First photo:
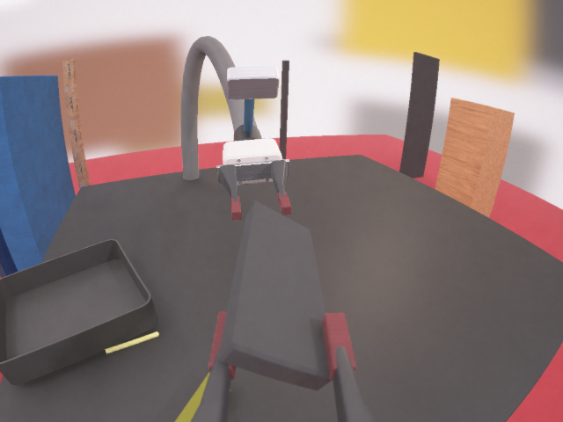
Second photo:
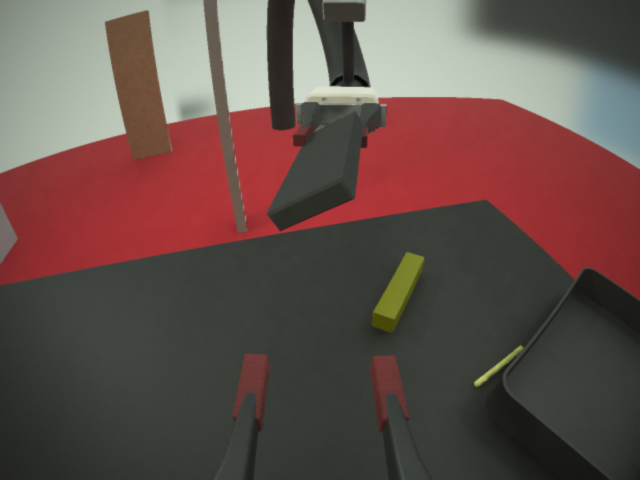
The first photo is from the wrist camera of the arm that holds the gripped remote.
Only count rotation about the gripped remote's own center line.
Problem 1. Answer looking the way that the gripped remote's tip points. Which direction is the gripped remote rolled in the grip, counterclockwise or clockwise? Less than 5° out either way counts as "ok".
clockwise
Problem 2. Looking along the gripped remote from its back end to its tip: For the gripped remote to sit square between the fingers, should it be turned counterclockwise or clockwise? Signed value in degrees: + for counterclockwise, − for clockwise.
29
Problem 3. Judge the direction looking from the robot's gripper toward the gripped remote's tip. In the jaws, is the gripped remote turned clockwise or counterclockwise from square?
clockwise
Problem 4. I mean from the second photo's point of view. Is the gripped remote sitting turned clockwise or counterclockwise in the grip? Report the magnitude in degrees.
29° counterclockwise
